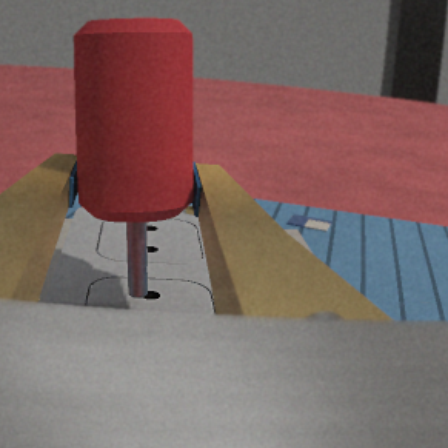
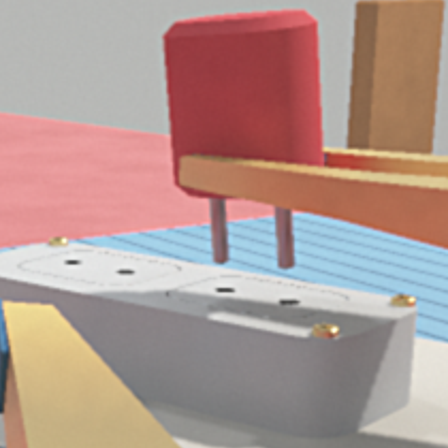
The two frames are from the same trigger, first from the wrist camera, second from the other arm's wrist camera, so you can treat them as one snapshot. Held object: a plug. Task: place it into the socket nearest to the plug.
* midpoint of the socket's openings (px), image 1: (150, 311)
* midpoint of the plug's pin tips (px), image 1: (138, 280)
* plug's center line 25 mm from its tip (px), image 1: (136, 178)
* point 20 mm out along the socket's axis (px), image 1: (154, 236)
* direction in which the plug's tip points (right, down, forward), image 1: [0.01, 0.98, 0.21]
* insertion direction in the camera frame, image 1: [-0.07, 0.96, 0.28]
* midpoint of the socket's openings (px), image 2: (256, 295)
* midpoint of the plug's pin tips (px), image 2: (253, 265)
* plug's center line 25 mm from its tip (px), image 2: (247, 165)
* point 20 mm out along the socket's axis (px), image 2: (260, 217)
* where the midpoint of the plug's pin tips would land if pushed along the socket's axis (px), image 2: (251, 298)
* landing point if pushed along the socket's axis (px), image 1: (137, 312)
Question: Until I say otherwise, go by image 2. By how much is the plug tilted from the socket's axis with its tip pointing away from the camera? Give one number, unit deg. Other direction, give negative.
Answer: 1
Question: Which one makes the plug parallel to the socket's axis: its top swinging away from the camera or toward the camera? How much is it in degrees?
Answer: 1 deg away
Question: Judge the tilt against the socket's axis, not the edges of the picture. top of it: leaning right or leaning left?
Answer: left
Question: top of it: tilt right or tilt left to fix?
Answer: right
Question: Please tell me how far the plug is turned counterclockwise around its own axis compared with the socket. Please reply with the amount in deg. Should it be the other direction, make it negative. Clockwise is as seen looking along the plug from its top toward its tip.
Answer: 0
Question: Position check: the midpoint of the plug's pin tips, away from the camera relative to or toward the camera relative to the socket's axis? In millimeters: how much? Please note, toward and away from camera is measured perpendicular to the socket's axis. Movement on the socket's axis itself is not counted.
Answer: 3.1 mm toward
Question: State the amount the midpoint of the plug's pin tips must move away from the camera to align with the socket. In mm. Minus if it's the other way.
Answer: 3.1
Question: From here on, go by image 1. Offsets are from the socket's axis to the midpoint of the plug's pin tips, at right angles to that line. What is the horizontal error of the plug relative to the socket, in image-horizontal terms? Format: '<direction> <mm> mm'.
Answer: left 3.2 mm
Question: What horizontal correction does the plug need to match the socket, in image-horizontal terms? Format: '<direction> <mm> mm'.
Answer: right 3.2 mm
